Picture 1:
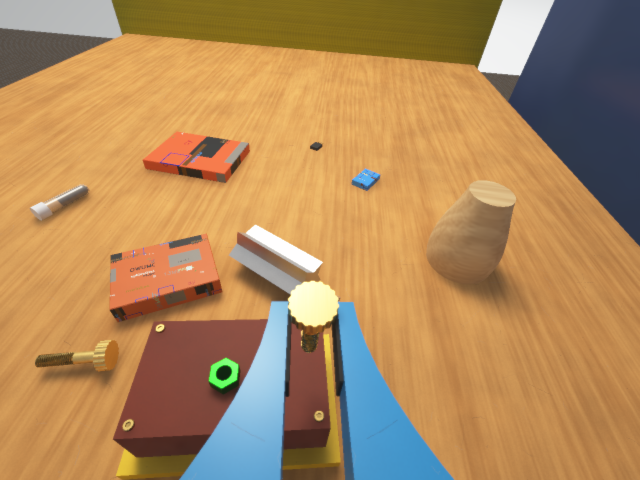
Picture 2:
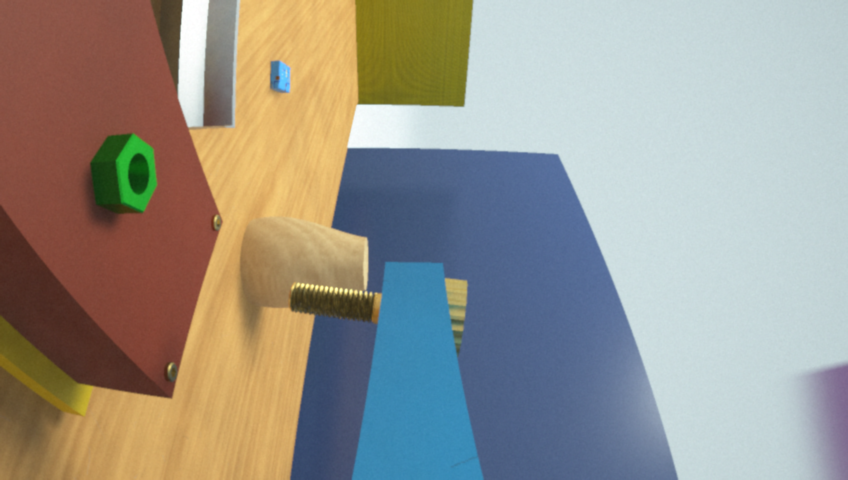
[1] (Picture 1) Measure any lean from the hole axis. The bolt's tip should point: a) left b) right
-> a

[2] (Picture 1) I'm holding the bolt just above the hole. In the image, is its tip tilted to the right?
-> Yes

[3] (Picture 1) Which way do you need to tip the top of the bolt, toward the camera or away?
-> away

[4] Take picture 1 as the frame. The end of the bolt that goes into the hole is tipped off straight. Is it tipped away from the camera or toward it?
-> away

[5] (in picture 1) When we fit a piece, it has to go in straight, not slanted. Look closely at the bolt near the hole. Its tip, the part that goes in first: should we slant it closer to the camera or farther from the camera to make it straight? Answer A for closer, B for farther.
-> A

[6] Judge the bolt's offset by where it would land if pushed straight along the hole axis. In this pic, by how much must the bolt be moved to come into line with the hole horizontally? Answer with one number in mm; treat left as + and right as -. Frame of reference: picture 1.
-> +43.2 mm
